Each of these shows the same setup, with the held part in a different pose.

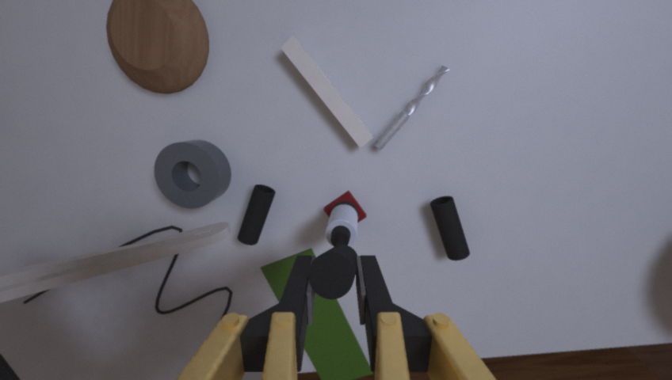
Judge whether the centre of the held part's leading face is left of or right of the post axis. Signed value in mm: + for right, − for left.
3.2
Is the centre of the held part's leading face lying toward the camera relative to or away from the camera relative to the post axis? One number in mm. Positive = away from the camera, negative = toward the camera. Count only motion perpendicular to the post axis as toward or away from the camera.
-1.4
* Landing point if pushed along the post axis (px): (345, 243)

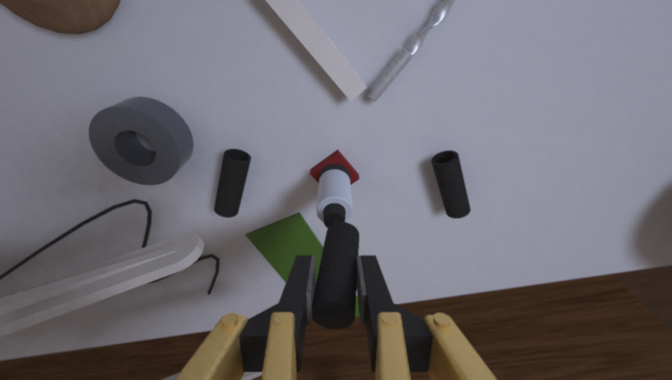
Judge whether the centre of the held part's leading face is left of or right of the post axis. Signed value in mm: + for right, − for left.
4.2
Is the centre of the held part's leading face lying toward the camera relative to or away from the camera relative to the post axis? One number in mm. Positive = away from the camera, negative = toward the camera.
0.9
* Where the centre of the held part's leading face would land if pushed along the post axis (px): (342, 230)

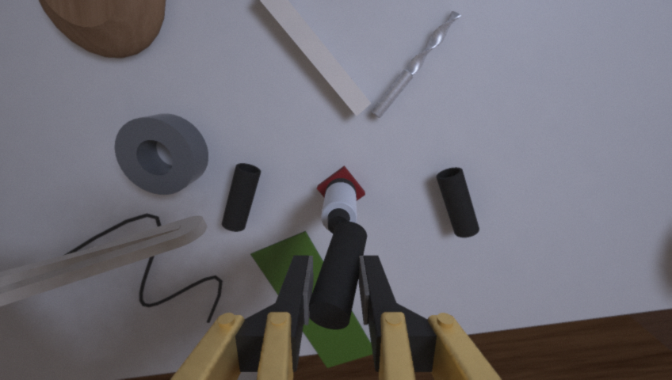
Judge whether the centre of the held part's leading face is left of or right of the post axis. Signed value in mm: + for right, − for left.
6.3
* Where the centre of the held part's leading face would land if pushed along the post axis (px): (350, 231)

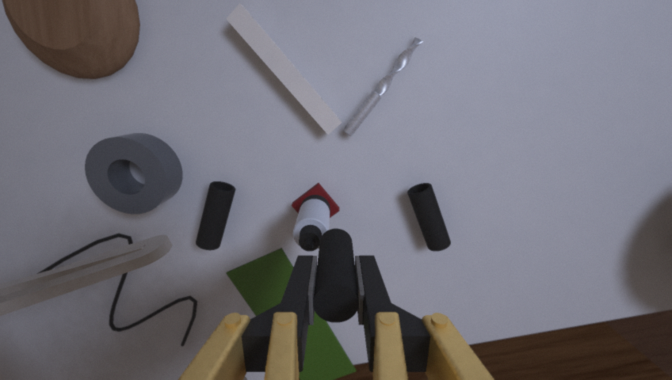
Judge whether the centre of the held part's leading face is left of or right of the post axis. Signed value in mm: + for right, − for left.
13.5
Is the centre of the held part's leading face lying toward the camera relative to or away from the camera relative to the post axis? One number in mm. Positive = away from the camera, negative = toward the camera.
-4.0
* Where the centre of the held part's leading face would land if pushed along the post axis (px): (335, 242)
